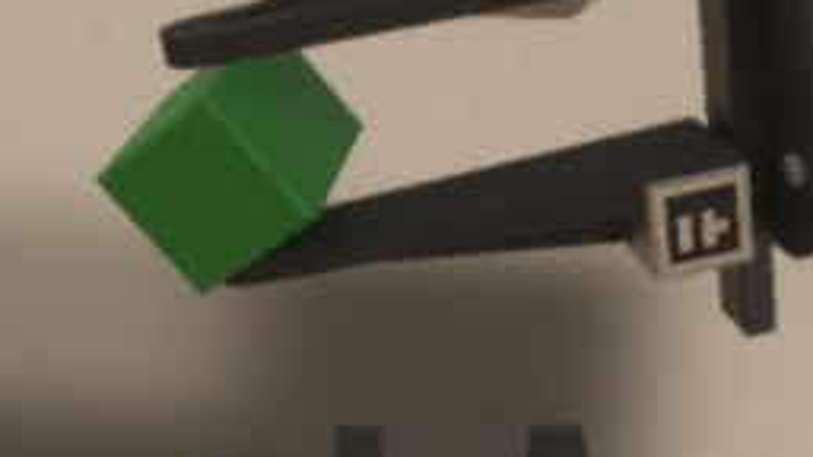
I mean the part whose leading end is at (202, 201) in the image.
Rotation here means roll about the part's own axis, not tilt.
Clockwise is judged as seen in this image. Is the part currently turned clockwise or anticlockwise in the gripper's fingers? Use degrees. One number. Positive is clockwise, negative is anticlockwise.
-30
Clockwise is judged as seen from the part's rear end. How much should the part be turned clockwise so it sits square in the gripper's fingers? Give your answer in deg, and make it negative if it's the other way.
-30
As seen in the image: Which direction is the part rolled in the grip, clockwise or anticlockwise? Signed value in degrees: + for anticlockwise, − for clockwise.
30
